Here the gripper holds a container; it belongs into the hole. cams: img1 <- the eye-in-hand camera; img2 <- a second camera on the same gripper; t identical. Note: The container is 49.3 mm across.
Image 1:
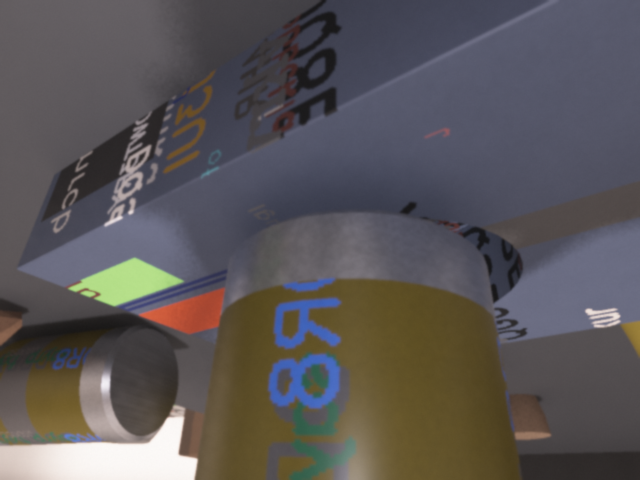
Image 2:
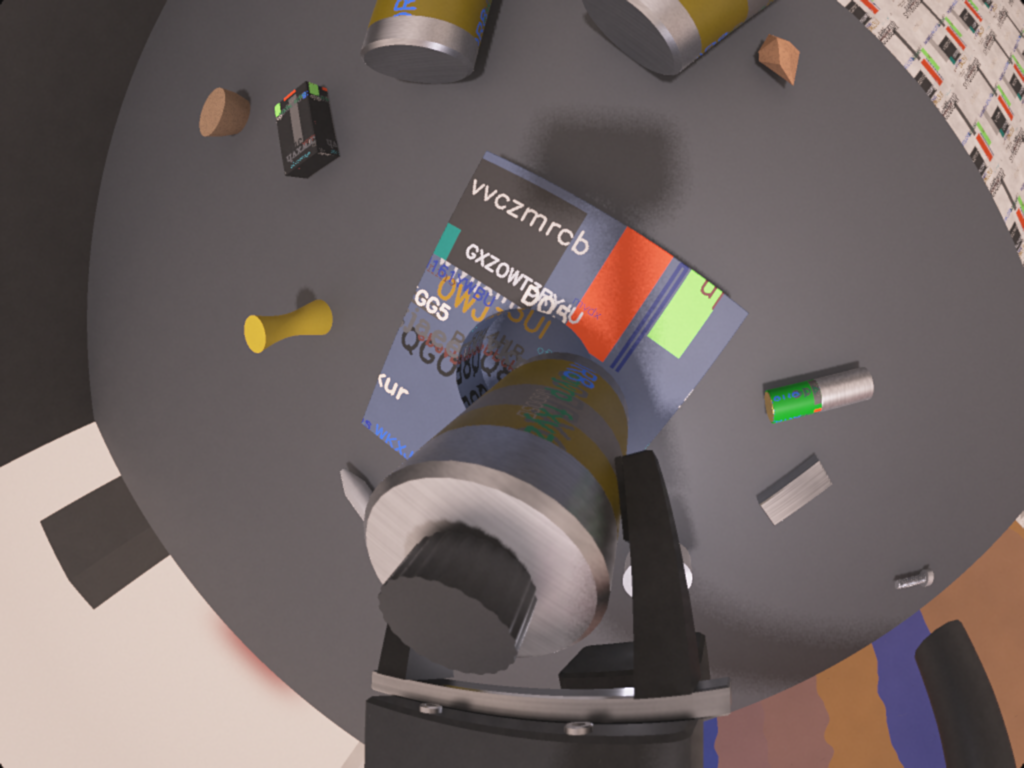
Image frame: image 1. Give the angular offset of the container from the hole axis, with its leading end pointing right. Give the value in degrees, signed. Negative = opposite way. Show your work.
Leading end at [354, 273]
30 mm back along its center line: [354, 437]
If it were straight, that would be at [358, 437]
The difference has a component of 4.6 px left
At about 6.08 px/mm, that's 4.6 / 6.08 = 0.8 mm
Its tail end leans asin(0.8 / 30) = 2° that way, so its leading end points right
Answer: +2
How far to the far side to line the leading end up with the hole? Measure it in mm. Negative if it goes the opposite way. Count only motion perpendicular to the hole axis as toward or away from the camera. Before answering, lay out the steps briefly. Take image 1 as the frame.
Image 1: leading end at [354, 273], hole at [395, 284]
Image 2: leading end at [561, 417], hole at [522, 381]
Let g be the gap along the axis, d the offset away from image 1's camera, and s the offset to the right in image 1
s ≈ -8.5 mm
In image 1 it looks -2.6 mm out along the axis: 0.9 g + 0.43 d + 0.02 s = -2.6
In image 2 it looks 19.1 mm across the axis (right is positive): -0.96 d - 0.27 s = 19.1
Solving: g = 5.7 mm, d = -17.5 mm
Answer: +17.5
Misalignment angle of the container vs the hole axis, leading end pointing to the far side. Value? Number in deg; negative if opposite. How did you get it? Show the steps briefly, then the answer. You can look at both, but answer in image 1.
Leading end at [354, 273]
30 mm back along its center line: [354, 437]
If it were straight, that would be at [358, 437]
The difference has a component of 0.1 px to the far side
At about 0.96 px/mm, that's 0.1 / 0.96 = 0.1 mm
Its tail end leans asin(0.1 / 30) = 0° that way
Answer: 0
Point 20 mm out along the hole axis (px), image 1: [401, 370]
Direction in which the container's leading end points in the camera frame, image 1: [0.04, -0.86, 0.51]
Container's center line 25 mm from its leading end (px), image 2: [546, 445]
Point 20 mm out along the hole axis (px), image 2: [505, 399]
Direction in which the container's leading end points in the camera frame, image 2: [0.30, -0.28, 0.91]
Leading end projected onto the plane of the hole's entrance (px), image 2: [564, 411]
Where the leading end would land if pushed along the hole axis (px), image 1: [354, 249]
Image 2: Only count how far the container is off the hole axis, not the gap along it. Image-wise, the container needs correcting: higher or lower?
Higher
